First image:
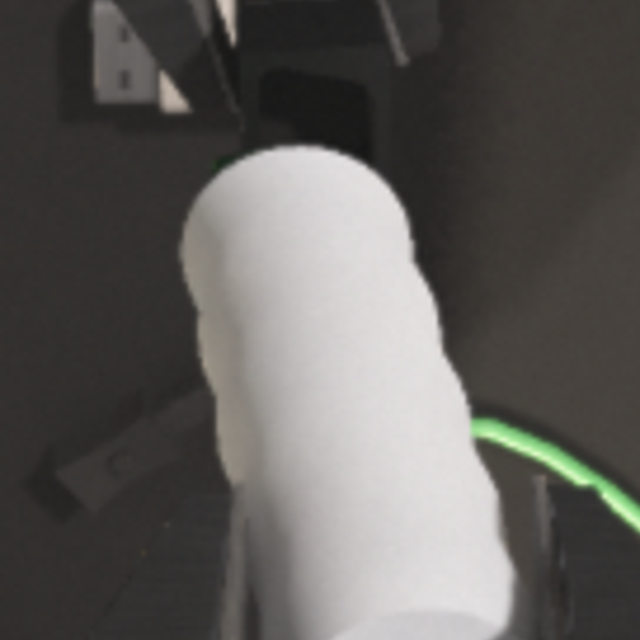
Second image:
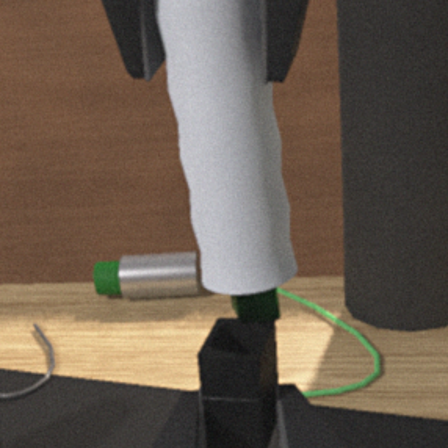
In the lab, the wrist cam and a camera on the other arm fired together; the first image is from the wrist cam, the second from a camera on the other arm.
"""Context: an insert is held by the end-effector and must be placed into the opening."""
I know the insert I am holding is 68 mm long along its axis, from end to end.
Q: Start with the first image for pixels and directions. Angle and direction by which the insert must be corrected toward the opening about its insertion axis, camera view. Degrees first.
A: 23° clockwise
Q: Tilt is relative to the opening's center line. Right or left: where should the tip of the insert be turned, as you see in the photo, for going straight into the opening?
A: right
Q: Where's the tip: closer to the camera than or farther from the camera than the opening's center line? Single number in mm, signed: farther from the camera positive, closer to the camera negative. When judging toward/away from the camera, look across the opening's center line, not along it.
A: 2
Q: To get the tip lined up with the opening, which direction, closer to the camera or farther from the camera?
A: Closer
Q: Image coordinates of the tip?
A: (283, 200)
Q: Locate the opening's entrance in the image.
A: (318, 144)
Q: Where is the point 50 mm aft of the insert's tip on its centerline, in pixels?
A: (375, 551)
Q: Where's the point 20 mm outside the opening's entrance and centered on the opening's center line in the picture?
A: (334, 266)
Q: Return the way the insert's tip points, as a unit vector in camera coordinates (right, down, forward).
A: [-0.13, -0.58, 0.80]
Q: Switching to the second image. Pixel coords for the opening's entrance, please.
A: (237, 336)
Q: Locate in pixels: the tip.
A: (255, 311)
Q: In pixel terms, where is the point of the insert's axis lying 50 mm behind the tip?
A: (218, 70)
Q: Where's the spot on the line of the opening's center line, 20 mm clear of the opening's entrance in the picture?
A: (230, 248)
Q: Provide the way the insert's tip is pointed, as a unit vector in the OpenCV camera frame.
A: [0.17, 0.89, 0.43]
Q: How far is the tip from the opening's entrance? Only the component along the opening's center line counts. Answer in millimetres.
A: 5 mm
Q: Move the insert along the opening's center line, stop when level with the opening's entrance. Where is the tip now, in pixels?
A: (256, 331)
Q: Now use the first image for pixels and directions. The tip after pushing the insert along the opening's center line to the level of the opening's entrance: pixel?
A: (280, 172)
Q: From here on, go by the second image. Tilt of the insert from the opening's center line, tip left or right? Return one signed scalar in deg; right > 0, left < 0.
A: 5
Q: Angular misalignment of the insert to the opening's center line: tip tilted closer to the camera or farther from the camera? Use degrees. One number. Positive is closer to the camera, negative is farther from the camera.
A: 1
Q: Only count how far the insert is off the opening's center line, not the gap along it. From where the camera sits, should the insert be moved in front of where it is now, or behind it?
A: in front
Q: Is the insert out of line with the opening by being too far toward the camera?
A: No
